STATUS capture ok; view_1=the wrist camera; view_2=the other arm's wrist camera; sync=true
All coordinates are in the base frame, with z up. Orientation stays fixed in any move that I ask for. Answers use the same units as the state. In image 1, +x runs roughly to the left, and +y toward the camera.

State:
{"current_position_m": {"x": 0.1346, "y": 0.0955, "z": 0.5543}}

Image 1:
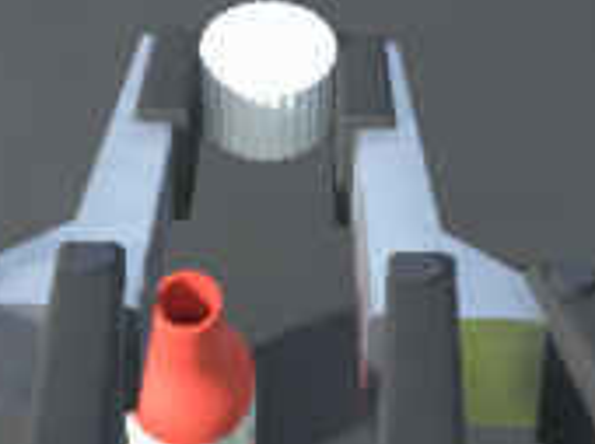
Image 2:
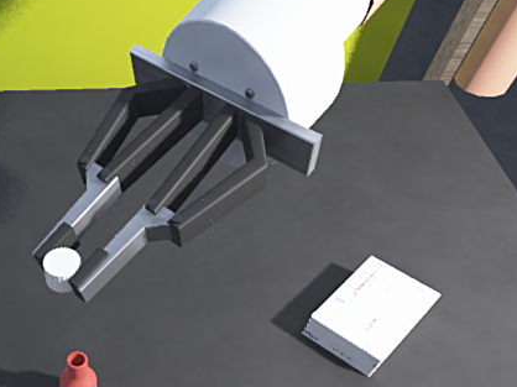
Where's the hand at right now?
{"x": 0.1346, "y": 0.0955, "z": 0.5543}
